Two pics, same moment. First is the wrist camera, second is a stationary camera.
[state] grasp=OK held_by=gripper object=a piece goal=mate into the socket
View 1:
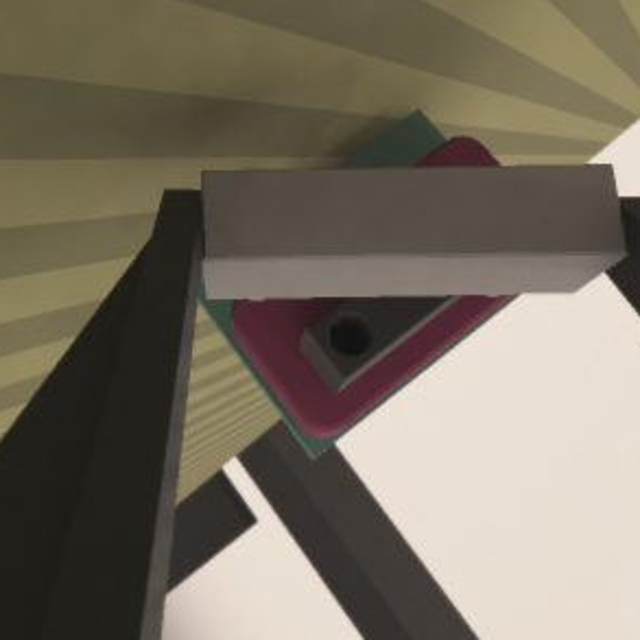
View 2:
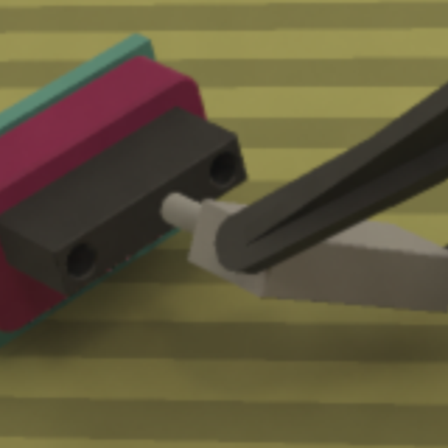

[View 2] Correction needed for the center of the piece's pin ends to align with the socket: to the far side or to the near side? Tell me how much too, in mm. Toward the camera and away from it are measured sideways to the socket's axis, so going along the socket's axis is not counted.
near side, 10.6 mm
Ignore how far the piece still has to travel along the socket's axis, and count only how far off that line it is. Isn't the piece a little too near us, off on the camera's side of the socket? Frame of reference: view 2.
No
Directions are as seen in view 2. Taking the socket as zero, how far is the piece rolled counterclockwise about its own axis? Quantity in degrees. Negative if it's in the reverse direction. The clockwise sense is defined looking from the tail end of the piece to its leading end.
-35
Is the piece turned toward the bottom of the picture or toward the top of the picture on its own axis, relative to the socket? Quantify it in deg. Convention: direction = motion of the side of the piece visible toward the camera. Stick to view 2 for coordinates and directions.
up, 35°
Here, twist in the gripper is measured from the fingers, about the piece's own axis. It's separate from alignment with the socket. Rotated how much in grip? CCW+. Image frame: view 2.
+2°
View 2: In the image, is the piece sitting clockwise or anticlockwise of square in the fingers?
anticlockwise
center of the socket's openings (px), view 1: (435, 269)
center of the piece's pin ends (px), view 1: (373, 281)
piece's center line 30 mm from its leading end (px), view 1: (403, 225)
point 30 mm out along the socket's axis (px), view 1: (475, 215)
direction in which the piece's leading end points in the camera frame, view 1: [0.00, 0.38, 0.92]
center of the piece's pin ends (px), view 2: (241, 215)
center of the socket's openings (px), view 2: (154, 214)
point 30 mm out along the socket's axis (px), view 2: (256, 265)
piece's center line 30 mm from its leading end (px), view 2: (345, 266)
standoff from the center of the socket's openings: 10.7 mm
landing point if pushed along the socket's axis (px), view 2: (206, 198)
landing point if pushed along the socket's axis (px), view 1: (364, 296)
